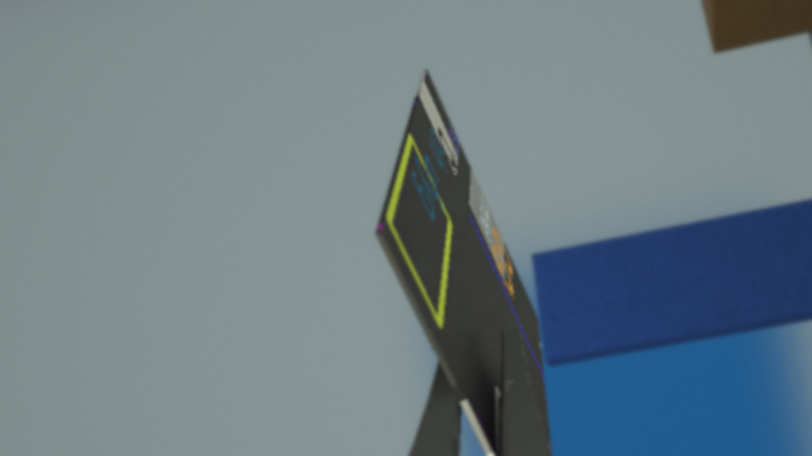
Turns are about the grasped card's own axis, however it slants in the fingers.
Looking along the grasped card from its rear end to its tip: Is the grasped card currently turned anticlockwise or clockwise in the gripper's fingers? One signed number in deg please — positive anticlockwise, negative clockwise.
23.8
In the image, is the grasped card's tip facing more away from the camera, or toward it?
Away
